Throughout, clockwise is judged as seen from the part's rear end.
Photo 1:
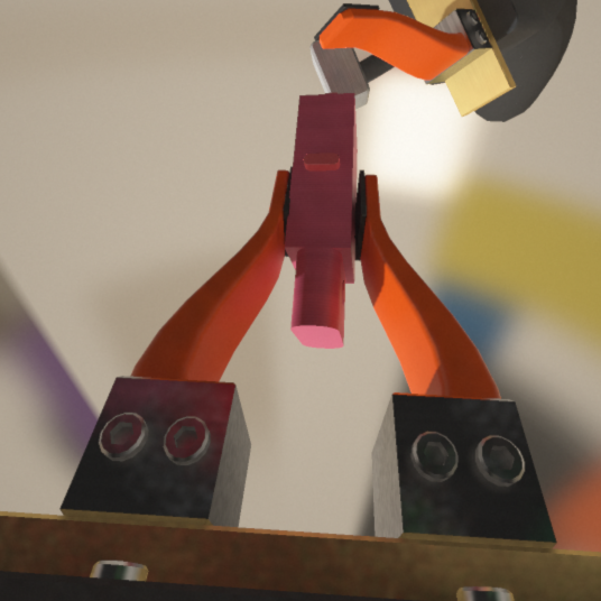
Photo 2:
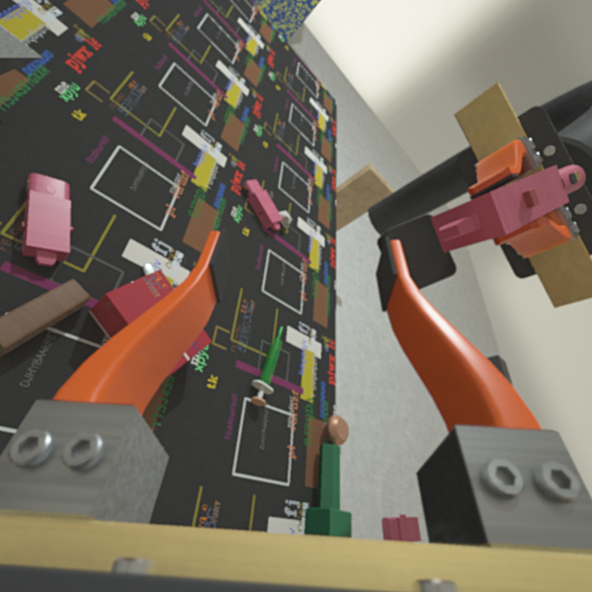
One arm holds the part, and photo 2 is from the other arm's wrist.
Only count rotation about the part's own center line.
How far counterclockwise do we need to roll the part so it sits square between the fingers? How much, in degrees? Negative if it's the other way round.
-7

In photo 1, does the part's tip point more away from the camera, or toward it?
Away
